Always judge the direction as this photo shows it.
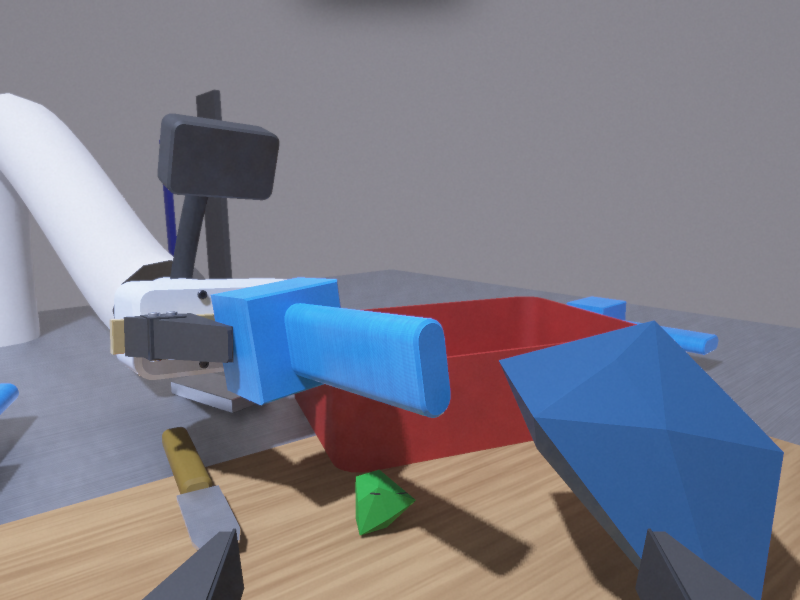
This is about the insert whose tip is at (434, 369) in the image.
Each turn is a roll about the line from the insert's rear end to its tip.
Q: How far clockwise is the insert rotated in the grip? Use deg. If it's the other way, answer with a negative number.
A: -9
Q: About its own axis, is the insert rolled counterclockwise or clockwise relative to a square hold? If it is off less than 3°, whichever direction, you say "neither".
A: Counterclockwise
